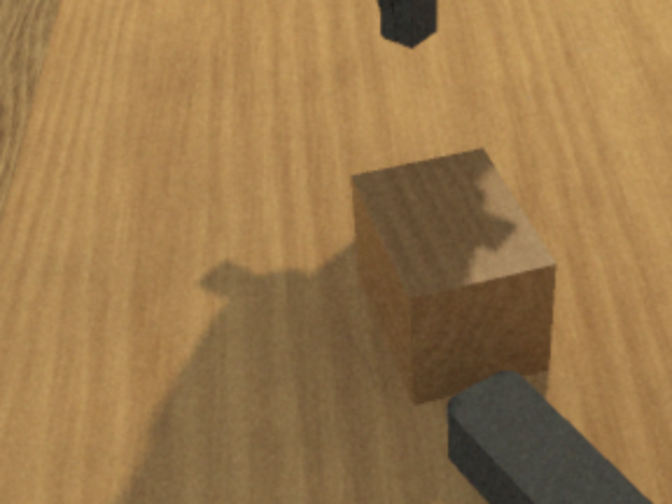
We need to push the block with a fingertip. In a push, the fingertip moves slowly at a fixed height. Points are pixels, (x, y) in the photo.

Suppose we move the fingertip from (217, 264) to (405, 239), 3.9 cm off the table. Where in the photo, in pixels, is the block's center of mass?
(449, 272)

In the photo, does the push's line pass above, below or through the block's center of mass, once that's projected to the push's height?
Through it

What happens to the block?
It slides along with almost no turn.
